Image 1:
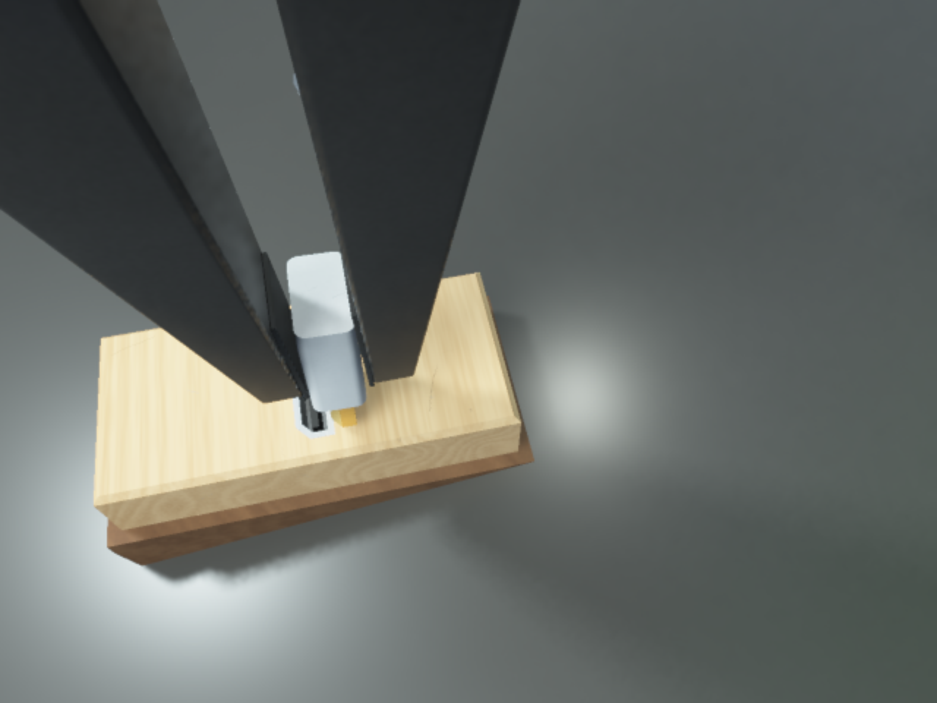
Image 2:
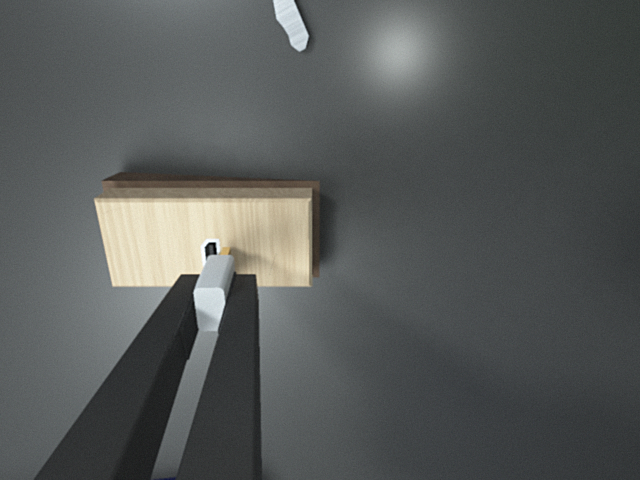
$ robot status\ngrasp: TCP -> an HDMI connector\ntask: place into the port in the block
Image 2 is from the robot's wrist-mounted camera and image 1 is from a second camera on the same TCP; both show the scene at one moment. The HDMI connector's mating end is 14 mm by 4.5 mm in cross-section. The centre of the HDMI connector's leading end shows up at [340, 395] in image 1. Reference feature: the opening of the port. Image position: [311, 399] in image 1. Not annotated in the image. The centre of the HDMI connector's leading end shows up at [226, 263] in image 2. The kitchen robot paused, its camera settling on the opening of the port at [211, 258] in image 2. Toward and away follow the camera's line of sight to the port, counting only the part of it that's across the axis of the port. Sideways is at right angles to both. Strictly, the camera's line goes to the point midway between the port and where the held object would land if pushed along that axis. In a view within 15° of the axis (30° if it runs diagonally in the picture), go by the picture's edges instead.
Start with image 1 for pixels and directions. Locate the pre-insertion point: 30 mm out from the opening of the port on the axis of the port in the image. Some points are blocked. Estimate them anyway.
[277, 310]
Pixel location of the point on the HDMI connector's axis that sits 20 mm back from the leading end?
[329, 338]
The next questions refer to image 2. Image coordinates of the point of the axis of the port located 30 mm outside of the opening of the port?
[190, 299]
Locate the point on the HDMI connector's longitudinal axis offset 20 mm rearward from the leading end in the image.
[217, 289]
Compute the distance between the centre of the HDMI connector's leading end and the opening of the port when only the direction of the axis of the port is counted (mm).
2
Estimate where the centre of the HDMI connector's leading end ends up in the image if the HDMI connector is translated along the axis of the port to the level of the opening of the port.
[226, 261]
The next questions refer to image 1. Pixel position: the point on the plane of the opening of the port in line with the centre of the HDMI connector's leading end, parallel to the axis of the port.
[341, 399]
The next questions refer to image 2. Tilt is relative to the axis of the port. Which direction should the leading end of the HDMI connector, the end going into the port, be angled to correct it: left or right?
right
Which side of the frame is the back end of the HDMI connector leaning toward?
Right
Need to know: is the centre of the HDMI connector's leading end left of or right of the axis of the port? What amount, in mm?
6 mm right
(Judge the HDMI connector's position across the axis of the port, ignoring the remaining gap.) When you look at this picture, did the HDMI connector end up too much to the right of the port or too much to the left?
right
